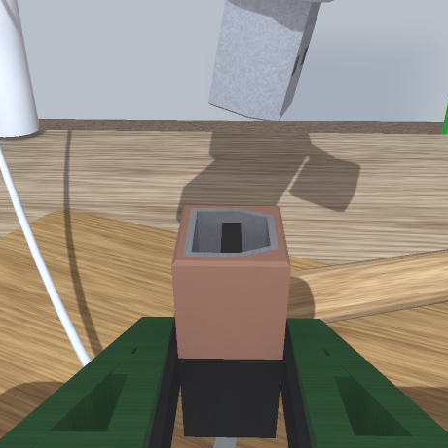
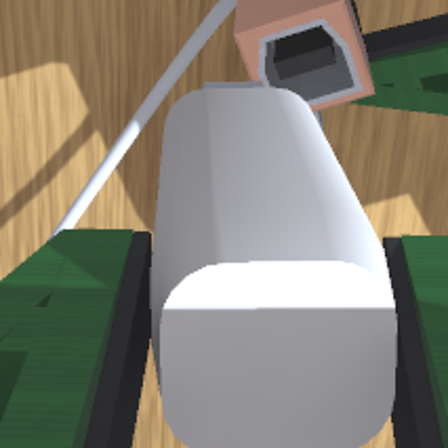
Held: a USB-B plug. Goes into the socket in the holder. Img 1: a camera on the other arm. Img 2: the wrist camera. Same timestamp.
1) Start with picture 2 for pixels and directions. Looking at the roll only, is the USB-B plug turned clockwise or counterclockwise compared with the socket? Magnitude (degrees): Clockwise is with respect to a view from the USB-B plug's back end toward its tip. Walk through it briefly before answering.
Across its tip, its midline runs from [192, 118] to [274, 117]
Matched to the socket, that would run from [194, 131] to [272, 103]
So it's rolled about 20° clockwise
So: 20° clockwise
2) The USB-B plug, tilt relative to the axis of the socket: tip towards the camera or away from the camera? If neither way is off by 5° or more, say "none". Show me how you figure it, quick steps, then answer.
If it were straight, the USB-B plug would be seen about 27° from end-on
It's seen about 14° from end-on
Its back end leans 27 - 14 = 13° towards the camera, so its tip points away from the camera
So: away
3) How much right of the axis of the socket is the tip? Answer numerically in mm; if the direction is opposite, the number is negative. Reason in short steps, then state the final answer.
Tip at [233, 117], socket at [305, 66]
Gap along the axis ≈ 11.9 mm
Pushed straight in, it lands at [237, 67]
Its miss has a component of 67.5 px left
Scale that way ≈ 9.26 px/mm
Offset = 67.5 / 9.26 = 7.3 mm
So: -7.3
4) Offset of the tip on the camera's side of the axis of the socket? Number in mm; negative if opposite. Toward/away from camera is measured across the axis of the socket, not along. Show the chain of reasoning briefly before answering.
Picture 2: tip at [233, 117], socket at [305, 66]
Picture 1: tip at [253, 102], socket at [231, 230]
Let g be the gap along the axis, d the offset away from picture 2's camera, and s the offset to the right in picture 2
s ≈ -7.3 mm
In picture 2 it looks 4.5 mm out along the axis: 0.41 g + 0.91 d + 0.08 s = 4.5
In picture 1 it looks 13.8 mm out along the axis: 0.86 g + 0.17 d - 0.48 s = 13.8
Solving: g = 11.9 mm, d = 0.2 mm
So: -0.2
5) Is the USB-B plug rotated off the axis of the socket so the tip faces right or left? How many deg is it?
5° left
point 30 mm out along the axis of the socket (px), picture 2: [315, 220]
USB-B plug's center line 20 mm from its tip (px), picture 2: [245, 181]
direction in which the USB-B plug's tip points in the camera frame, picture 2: [-0.05, -0.19, 0.98]
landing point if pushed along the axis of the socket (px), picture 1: [249, 201]
